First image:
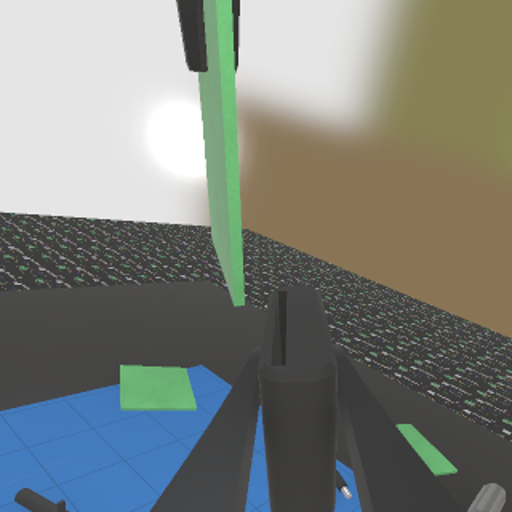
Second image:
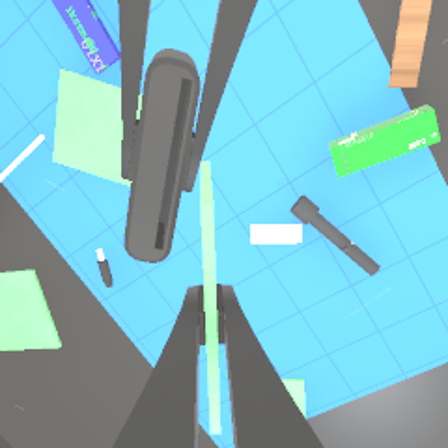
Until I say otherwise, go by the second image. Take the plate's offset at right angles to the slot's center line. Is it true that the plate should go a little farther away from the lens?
No

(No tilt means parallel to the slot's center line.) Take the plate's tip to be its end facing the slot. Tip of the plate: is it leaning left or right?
Right.

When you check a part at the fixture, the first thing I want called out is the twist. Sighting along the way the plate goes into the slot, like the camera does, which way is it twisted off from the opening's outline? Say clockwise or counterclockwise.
counterclockwise

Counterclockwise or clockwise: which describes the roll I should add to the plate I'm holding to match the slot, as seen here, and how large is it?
Clockwise, 14°.

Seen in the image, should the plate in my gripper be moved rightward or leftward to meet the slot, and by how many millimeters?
Leftward, 13.7 mm

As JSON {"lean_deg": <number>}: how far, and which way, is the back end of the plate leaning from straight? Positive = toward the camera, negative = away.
{"lean_deg": 7}

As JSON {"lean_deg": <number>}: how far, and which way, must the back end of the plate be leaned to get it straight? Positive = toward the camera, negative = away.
{"lean_deg": -7}
